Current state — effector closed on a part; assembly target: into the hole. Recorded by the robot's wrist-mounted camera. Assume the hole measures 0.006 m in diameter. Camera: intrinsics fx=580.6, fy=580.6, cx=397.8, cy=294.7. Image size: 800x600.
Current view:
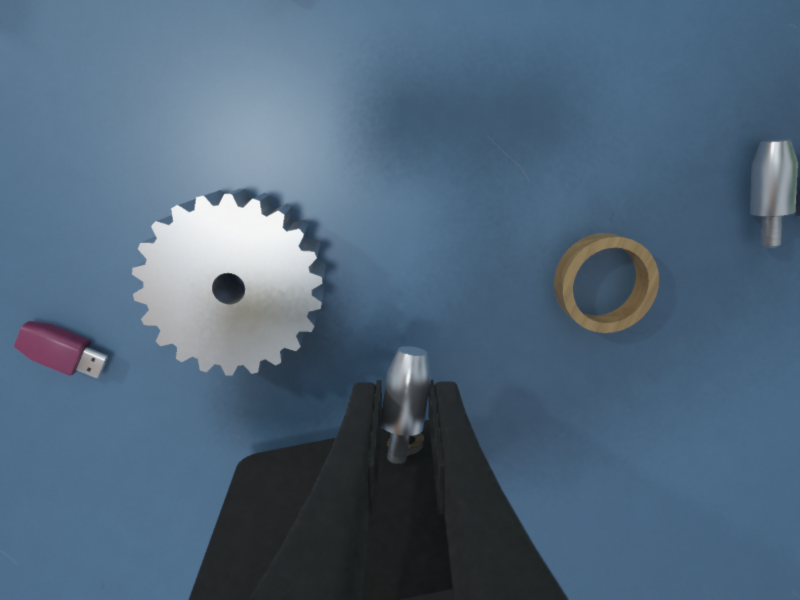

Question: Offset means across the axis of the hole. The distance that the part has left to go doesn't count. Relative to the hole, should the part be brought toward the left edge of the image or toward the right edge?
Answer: It should be brought toward the right edge.
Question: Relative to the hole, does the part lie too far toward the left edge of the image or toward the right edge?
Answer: It lies too far toward the left edge.
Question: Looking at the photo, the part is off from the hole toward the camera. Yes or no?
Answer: Yes
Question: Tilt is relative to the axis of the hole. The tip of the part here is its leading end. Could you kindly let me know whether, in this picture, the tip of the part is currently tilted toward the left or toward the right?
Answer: The tip is tilted toward the left.
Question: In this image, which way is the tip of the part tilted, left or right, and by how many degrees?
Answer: Left, 18 degrees
